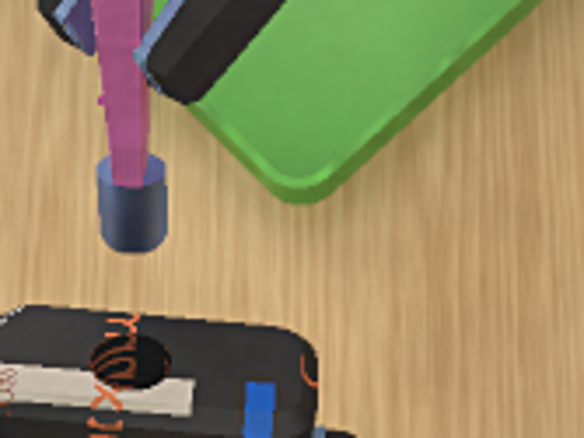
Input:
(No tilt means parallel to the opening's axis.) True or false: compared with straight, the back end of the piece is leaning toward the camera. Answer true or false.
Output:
false
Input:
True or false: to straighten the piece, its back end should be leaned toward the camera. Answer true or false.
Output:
true
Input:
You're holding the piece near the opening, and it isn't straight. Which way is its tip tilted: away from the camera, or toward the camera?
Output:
toward
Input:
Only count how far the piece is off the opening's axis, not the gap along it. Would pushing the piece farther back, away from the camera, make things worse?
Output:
Yes
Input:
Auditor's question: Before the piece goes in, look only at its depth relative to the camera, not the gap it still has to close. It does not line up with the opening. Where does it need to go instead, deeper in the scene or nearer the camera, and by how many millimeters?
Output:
Nearer the camera, 19 mm
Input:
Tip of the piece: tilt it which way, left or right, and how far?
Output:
2° to the left
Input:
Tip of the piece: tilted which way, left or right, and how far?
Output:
2° to the right
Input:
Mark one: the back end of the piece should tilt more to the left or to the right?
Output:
right
